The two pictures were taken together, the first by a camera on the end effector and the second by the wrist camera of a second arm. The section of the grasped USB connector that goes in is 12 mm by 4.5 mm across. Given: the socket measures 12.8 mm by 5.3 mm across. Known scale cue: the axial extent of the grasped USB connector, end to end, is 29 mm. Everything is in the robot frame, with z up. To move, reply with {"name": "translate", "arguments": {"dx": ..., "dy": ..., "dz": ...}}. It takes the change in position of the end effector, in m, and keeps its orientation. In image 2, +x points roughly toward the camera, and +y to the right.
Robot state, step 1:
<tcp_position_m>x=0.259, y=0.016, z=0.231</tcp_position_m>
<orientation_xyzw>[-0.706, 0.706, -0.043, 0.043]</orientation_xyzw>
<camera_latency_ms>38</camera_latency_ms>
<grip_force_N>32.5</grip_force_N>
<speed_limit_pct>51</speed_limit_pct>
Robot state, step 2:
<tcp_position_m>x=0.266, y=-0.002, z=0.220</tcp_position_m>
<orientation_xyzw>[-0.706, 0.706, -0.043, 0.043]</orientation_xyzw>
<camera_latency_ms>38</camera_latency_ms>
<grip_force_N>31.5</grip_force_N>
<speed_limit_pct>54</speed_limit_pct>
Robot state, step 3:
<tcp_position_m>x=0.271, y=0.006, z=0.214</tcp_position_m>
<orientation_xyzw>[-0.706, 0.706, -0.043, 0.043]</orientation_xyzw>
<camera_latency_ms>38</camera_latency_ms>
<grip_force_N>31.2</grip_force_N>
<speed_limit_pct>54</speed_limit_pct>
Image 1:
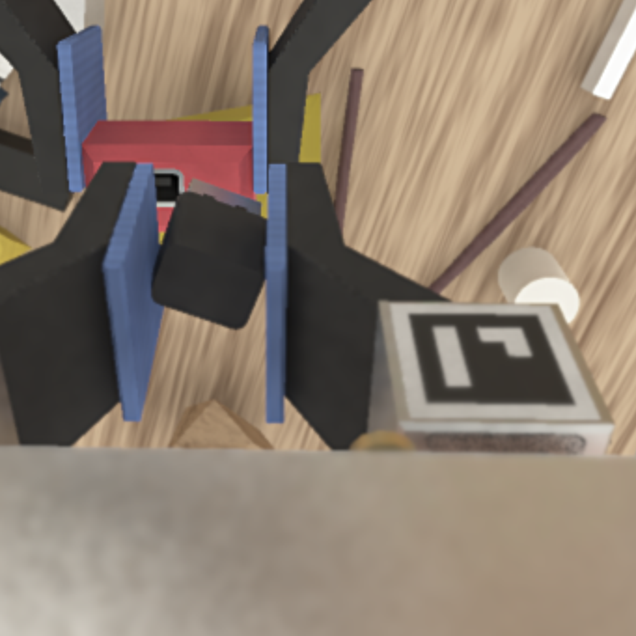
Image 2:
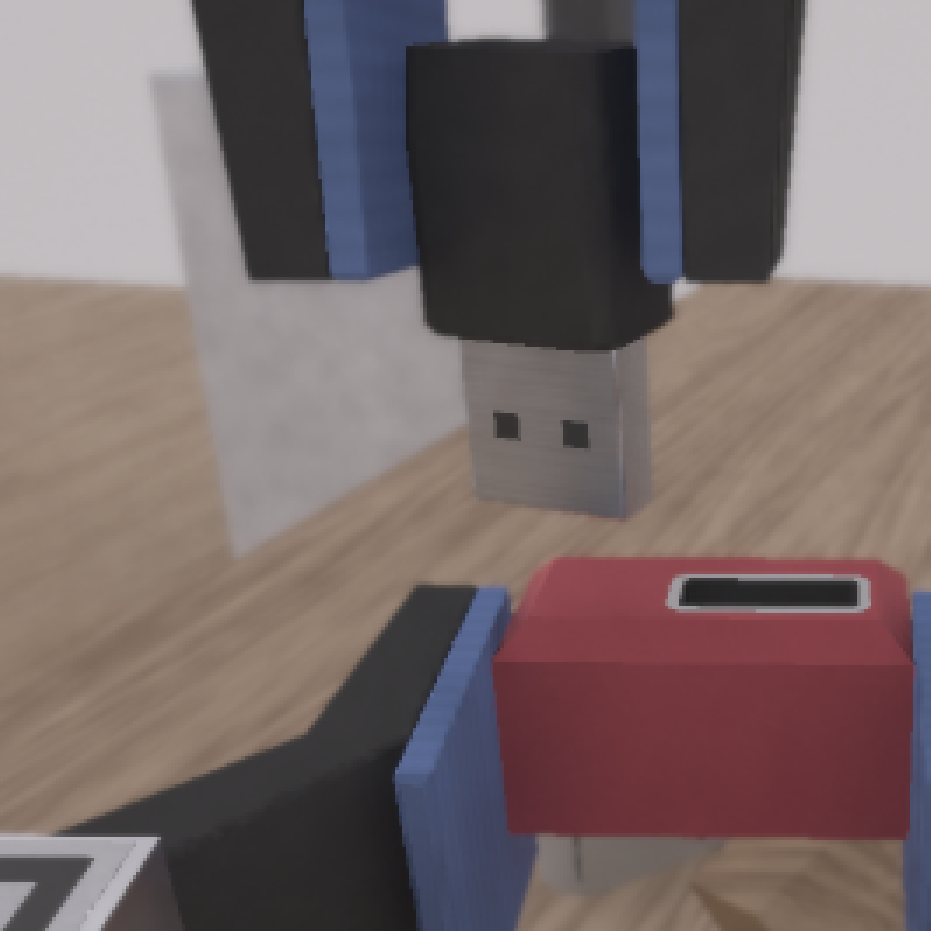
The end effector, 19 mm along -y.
{"name": "translate", "arguments": {"dx": 0.000, "dy": -0.019, "dz": 0.000}}

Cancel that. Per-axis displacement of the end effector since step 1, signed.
x=0.012, y=-0.010, z=-0.017
